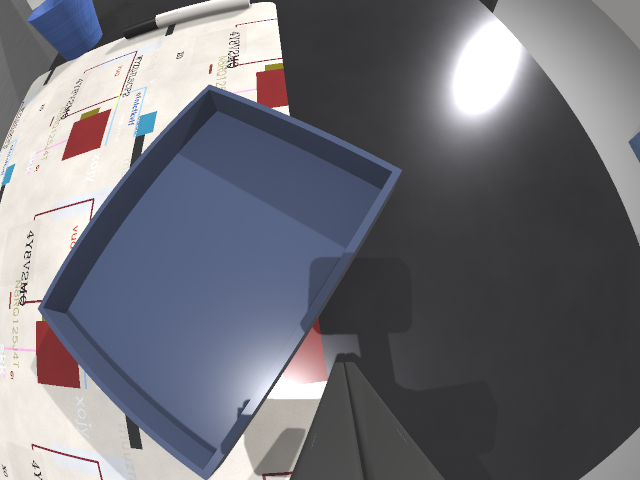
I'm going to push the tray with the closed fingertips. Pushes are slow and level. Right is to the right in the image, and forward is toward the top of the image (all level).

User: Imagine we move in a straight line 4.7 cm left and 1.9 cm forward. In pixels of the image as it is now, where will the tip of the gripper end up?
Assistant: [237, 323]

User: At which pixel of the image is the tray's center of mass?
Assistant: [203, 255]

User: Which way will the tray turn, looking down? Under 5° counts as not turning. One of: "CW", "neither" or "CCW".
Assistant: CW
